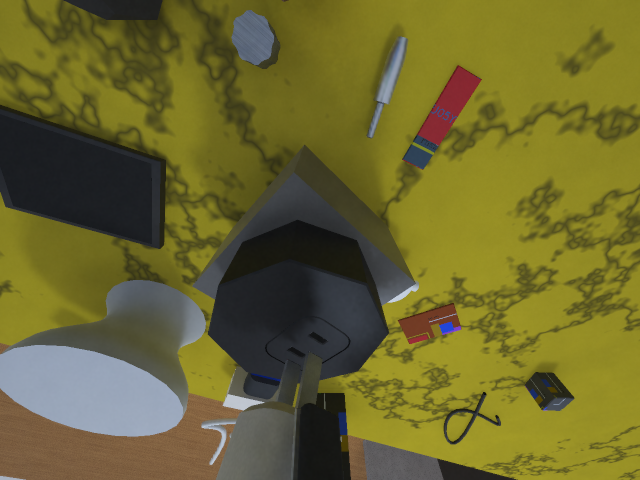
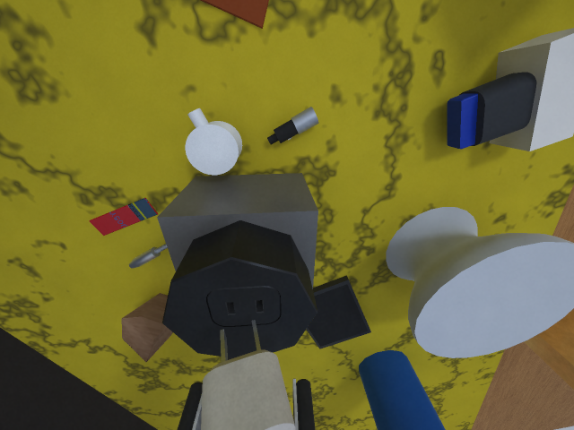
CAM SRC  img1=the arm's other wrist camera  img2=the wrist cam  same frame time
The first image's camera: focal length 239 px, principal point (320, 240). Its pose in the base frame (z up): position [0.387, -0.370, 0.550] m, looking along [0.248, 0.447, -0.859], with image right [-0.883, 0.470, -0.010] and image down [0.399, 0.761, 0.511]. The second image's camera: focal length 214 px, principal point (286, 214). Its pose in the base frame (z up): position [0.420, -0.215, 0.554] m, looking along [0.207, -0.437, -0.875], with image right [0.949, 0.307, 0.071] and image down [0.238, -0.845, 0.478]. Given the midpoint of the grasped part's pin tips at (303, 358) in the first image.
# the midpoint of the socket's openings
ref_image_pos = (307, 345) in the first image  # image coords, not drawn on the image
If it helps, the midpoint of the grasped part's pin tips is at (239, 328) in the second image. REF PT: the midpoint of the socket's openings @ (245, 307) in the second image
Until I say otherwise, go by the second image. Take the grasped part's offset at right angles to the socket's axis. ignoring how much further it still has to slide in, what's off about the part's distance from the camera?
it's too far
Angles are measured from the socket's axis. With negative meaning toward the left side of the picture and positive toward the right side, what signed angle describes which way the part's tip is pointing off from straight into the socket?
-13°
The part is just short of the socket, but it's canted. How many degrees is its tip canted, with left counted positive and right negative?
+13°
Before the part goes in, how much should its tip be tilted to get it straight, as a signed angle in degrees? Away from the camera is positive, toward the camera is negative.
-3°
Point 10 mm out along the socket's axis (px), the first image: (305, 370)
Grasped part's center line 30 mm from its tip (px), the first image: (280, 470)
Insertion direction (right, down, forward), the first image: [0.01, -0.51, 0.86]
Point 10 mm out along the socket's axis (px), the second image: (242, 329)
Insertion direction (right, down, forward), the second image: [-0.07, -0.48, 0.88]
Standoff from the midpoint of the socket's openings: 7.8 mm
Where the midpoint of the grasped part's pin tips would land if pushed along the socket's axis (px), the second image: (241, 312)
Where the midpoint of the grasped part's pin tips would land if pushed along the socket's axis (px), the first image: (305, 340)
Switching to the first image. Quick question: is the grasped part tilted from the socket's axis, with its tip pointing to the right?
Yes
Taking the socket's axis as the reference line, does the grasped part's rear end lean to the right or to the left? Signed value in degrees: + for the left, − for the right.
+8
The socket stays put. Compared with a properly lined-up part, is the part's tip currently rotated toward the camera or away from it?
The tip is rotated 10° toward the camera.
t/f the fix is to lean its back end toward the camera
true
